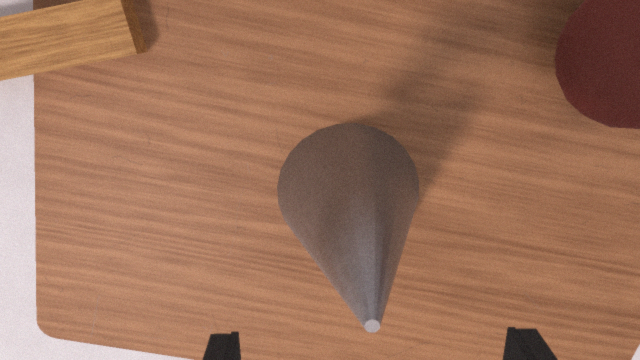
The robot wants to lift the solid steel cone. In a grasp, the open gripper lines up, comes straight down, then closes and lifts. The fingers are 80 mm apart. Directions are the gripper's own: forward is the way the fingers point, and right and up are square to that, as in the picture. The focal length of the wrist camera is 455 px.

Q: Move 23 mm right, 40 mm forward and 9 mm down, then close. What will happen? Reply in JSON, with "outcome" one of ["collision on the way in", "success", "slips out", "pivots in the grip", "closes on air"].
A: {"outcome": "slips out"}

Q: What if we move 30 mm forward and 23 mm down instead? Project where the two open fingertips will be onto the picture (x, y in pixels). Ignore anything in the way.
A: (257, 349) and (465, 345)

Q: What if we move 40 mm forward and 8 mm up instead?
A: (255, 265) and (465, 262)
